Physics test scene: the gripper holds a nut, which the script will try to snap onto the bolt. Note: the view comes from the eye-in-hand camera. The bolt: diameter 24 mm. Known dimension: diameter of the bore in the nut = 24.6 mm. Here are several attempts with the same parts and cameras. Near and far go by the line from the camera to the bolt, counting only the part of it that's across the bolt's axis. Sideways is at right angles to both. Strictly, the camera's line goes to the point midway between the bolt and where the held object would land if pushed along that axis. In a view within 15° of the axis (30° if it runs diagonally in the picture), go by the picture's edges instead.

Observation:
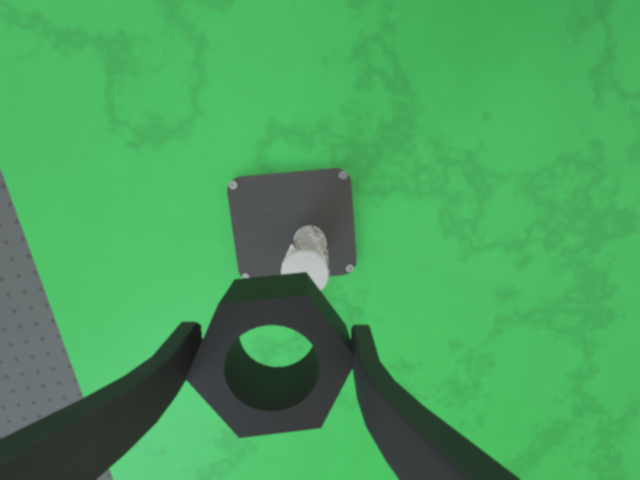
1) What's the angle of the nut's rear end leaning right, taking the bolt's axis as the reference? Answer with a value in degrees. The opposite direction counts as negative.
3

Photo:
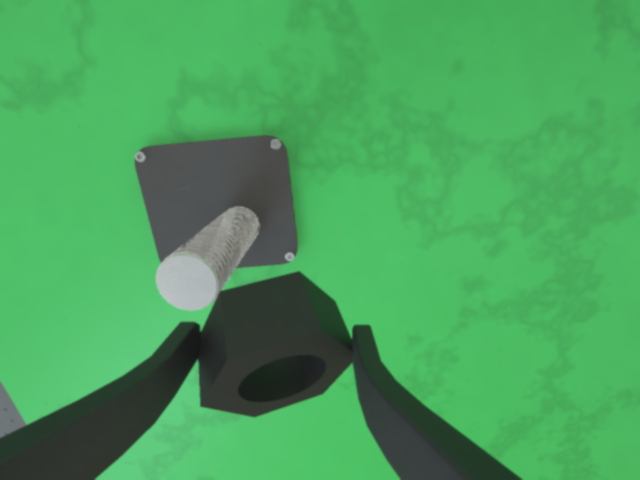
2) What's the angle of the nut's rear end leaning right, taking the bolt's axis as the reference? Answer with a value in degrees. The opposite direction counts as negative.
28

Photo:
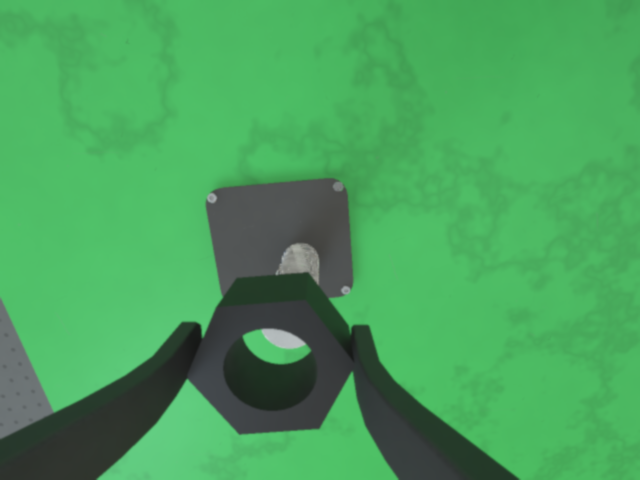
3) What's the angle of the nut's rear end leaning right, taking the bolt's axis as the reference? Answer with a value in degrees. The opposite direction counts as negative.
0

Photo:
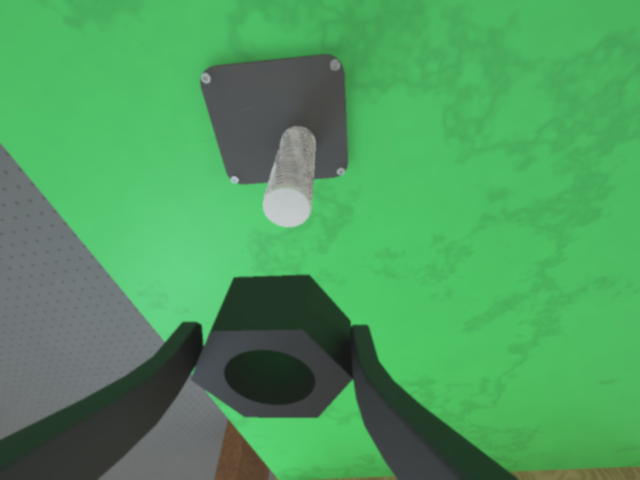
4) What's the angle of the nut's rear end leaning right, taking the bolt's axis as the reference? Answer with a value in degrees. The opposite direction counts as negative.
-3

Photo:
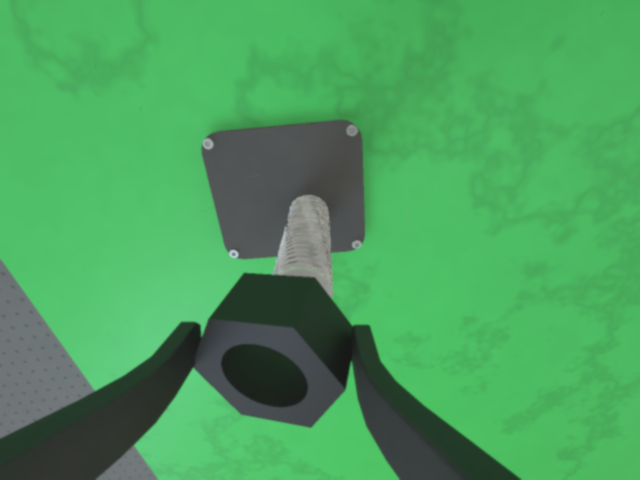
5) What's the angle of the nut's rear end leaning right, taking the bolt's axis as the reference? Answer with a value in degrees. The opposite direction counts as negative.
-13

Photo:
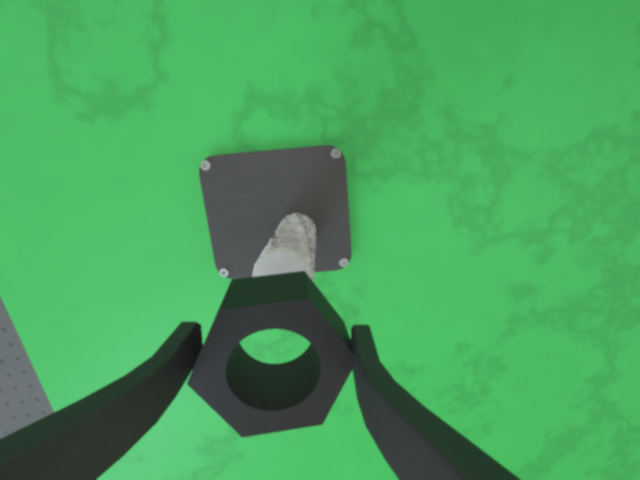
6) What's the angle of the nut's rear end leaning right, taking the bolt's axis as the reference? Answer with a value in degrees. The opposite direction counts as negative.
6

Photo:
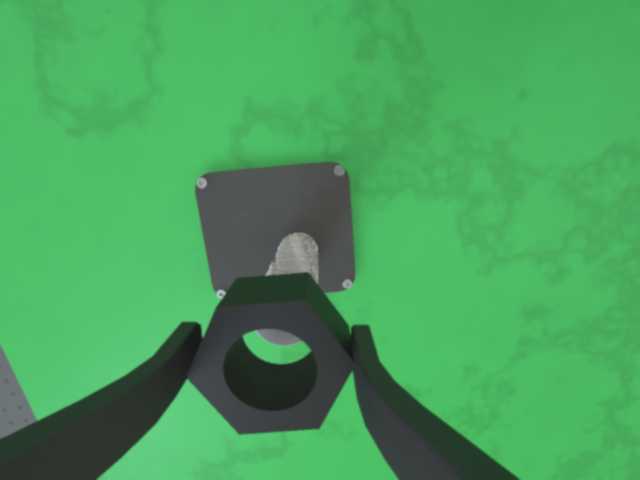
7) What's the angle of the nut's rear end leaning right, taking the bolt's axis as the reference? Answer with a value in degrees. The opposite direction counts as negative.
0

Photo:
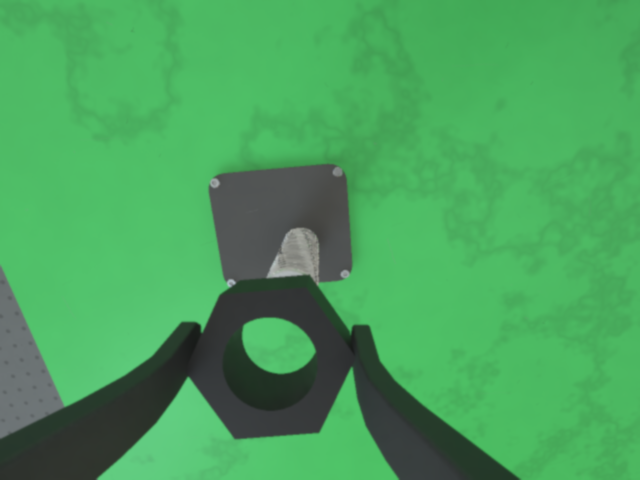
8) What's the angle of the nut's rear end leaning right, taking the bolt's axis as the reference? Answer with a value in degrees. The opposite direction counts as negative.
-3
